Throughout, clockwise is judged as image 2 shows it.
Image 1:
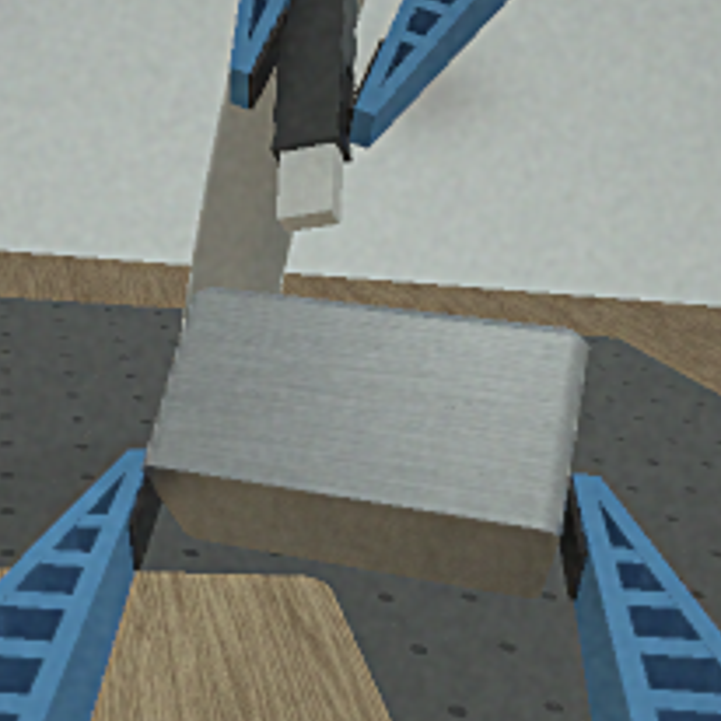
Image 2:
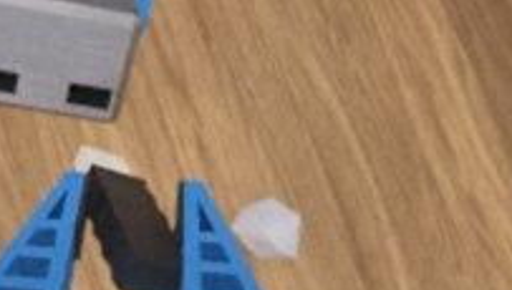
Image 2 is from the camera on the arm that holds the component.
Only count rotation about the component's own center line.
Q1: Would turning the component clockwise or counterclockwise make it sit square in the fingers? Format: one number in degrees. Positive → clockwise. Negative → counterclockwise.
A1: -22
